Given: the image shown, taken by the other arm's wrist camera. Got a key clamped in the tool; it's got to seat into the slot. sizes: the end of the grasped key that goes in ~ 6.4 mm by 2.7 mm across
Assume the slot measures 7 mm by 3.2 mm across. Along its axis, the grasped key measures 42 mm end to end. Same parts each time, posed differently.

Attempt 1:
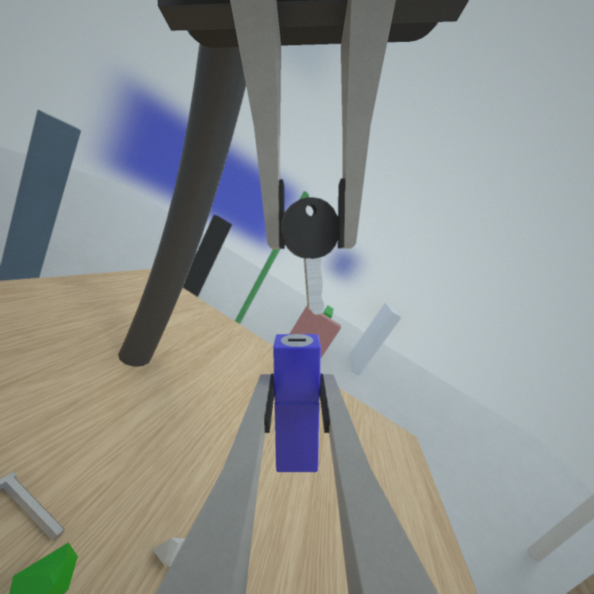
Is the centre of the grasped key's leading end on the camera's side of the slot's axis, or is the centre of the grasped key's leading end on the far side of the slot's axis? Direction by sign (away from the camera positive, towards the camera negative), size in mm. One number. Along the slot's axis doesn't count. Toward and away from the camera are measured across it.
2.4
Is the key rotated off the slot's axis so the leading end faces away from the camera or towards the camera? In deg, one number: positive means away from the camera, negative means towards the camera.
-2.0
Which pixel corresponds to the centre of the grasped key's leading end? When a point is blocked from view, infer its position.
(316, 313)
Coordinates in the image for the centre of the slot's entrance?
(296, 340)
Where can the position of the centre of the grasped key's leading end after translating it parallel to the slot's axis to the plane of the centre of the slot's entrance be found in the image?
(316, 338)
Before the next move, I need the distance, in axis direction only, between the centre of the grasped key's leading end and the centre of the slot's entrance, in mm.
10.1 mm

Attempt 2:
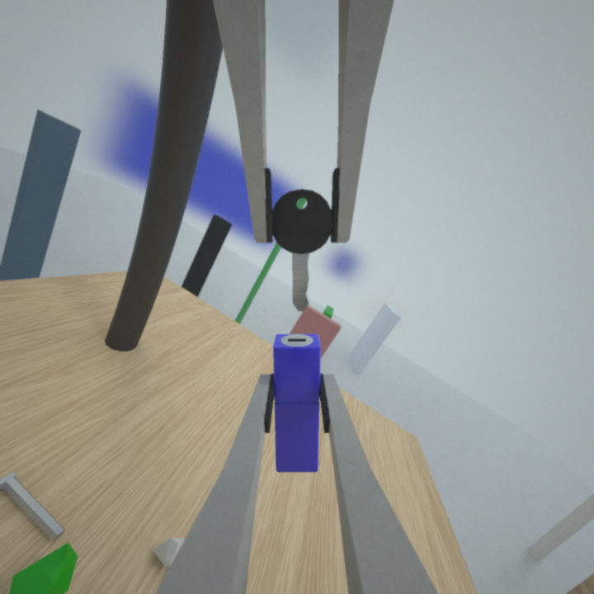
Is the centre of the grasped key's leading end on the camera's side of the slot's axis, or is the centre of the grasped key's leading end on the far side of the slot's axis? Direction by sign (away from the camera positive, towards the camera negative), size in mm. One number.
0.0
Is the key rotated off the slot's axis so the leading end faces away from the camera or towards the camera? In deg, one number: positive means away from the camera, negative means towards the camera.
0.0
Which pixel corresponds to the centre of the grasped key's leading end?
(301, 310)
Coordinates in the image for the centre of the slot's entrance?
(296, 340)
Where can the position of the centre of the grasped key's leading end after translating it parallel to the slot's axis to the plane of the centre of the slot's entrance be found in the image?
(301, 340)
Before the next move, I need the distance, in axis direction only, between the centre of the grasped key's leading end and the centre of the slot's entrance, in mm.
12.0 mm

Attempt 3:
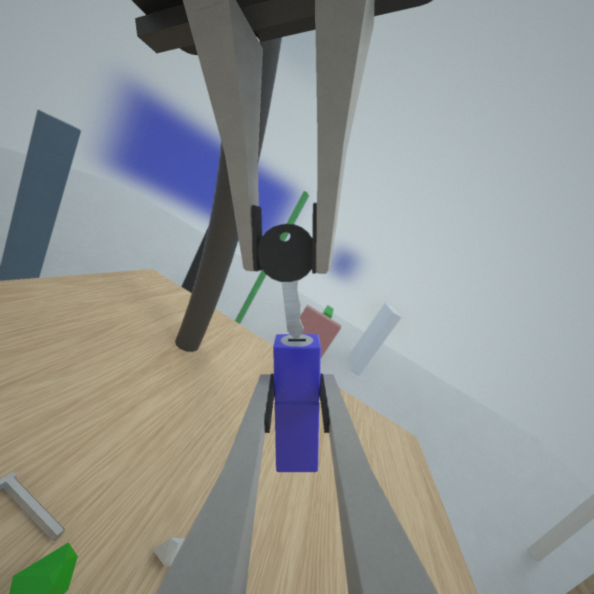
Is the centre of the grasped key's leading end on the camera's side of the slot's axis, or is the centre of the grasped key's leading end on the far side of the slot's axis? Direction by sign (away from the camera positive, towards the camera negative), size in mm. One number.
-1.8
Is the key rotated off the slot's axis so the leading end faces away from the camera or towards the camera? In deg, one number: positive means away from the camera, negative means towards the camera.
-10.6
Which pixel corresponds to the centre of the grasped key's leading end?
(296, 337)
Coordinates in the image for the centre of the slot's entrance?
(296, 340)
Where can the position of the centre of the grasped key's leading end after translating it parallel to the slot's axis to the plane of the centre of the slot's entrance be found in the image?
(296, 342)
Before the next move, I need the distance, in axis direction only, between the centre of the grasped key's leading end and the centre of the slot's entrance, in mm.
1.8 mm

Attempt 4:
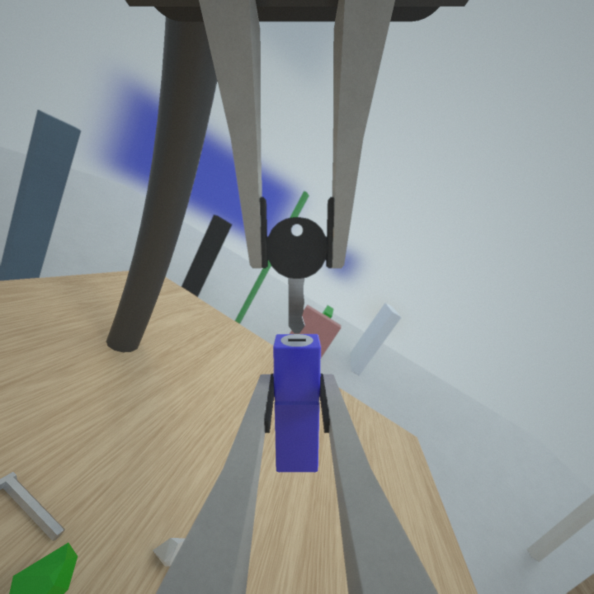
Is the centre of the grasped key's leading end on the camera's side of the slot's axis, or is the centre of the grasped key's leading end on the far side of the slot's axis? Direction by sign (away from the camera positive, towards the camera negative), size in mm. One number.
0.0
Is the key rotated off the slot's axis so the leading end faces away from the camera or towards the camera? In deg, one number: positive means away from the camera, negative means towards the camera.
0.0
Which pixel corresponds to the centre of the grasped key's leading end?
(297, 332)
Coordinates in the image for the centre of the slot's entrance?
(296, 340)
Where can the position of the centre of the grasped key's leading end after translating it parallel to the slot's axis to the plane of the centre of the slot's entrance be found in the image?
(297, 340)
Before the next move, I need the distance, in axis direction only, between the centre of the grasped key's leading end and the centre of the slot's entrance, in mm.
3.1 mm

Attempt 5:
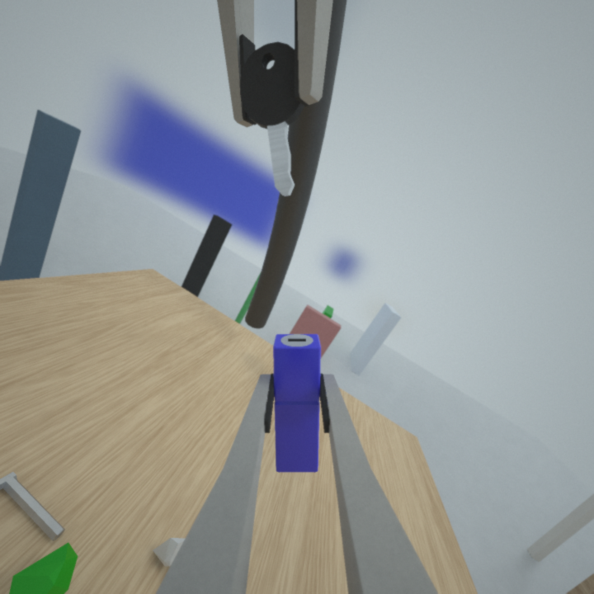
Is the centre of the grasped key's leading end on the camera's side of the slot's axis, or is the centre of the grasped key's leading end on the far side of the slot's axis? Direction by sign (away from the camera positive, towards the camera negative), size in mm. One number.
0.3
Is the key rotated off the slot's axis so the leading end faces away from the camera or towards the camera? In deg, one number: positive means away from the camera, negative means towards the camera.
-0.3
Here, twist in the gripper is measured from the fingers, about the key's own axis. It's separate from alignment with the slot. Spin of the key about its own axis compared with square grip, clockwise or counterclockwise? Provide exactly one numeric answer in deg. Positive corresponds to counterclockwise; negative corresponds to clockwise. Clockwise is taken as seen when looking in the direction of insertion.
19.6
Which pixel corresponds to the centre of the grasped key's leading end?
(286, 195)
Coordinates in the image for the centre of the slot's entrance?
(296, 340)
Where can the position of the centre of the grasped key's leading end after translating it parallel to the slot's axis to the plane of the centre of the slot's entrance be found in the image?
(287, 339)
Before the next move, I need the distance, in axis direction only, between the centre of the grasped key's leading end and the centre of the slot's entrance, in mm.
52.8 mm

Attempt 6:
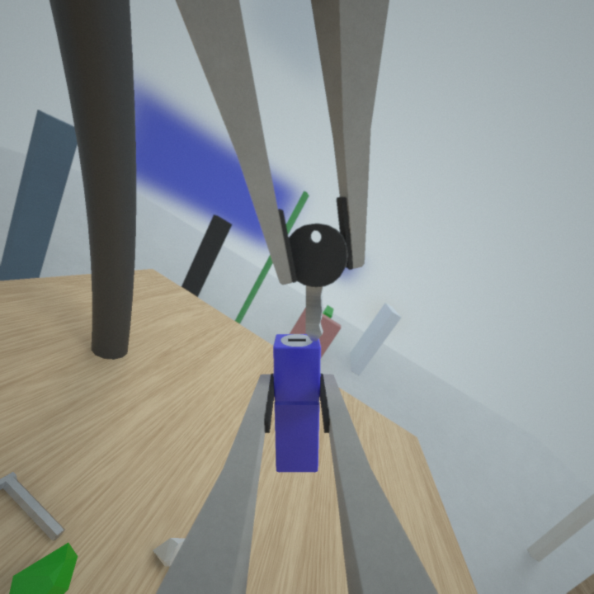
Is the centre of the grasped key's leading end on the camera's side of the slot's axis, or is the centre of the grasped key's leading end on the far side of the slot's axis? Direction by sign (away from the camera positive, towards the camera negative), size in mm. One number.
-1.4
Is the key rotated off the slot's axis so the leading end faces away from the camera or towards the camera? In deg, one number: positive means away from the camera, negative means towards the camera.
4.3
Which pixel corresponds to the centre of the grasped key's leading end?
(314, 339)
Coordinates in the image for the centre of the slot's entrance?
(296, 340)
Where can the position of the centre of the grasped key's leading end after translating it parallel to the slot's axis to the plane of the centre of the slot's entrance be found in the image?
(314, 341)
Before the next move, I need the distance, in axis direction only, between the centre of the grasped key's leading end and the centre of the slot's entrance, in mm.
0.9 mm
